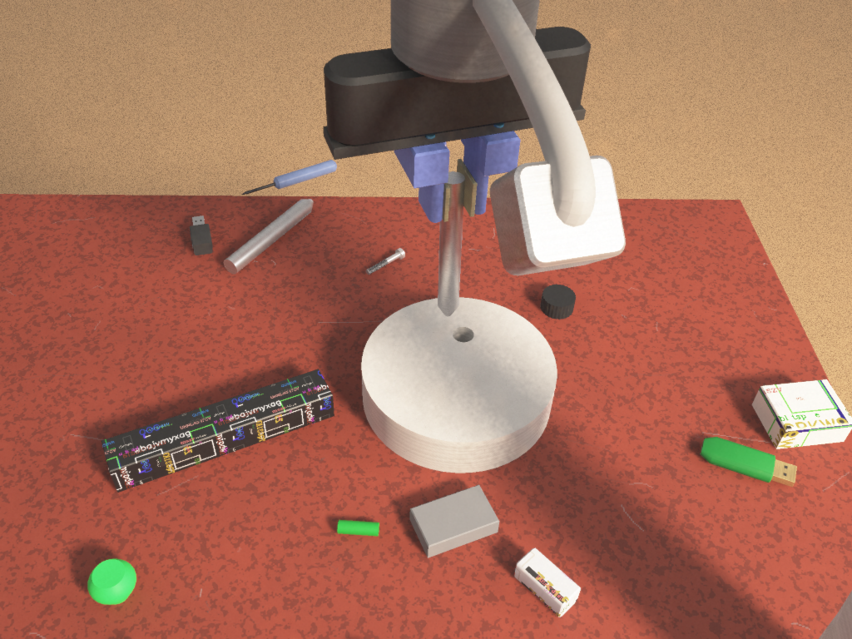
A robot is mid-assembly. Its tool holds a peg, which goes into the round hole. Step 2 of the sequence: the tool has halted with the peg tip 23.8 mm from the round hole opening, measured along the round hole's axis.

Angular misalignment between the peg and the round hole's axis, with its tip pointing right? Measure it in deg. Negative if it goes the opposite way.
1.3
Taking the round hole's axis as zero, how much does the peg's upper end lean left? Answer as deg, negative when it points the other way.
1.3
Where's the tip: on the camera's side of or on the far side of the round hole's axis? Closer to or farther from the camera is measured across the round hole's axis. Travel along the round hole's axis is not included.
camera's side
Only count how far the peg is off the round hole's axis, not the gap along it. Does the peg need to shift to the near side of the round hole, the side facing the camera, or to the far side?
far
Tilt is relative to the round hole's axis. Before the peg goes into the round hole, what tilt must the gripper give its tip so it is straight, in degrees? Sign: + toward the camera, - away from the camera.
-3.6°
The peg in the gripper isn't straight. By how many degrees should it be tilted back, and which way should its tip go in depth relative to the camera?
3.6°, tip away from the camera
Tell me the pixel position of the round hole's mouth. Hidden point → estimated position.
[463, 334]
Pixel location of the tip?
[447, 314]
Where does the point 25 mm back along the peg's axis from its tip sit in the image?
[449, 279]
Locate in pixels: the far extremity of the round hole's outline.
[463, 326]
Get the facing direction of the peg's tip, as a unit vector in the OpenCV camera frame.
[-0.01, 0.76, 0.65]
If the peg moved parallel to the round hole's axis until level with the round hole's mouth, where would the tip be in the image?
[445, 343]
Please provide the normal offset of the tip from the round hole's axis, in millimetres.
12.8
